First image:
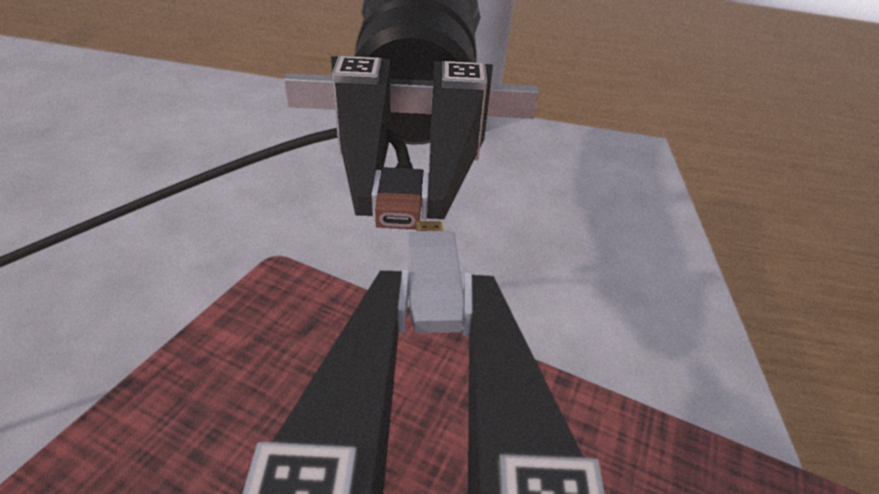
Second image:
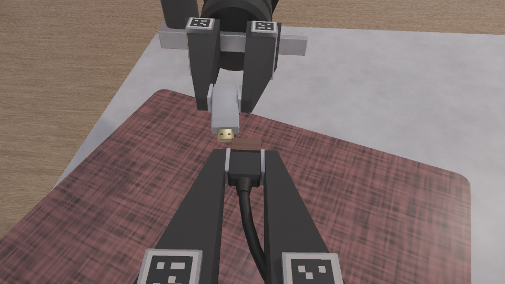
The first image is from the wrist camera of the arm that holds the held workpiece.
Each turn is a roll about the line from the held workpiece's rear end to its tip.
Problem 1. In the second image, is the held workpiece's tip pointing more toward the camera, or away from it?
toward
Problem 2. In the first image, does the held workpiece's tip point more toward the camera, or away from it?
away
